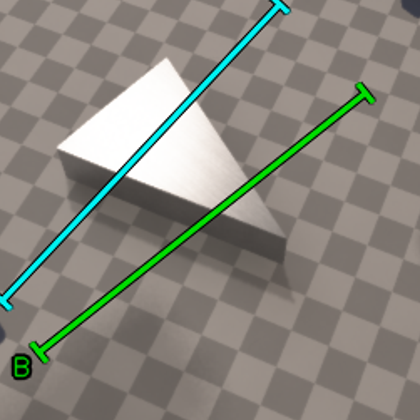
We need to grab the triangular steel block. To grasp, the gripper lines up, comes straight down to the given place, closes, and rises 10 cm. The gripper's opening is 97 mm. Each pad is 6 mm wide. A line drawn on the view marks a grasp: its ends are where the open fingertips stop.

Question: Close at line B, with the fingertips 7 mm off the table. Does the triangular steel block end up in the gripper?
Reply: Yes
